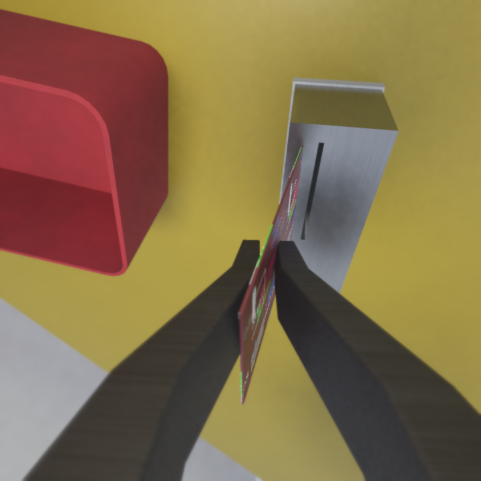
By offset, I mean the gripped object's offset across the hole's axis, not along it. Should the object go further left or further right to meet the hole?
right
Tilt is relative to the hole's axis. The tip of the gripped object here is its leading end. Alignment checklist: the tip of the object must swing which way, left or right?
left
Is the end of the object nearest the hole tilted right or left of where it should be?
right
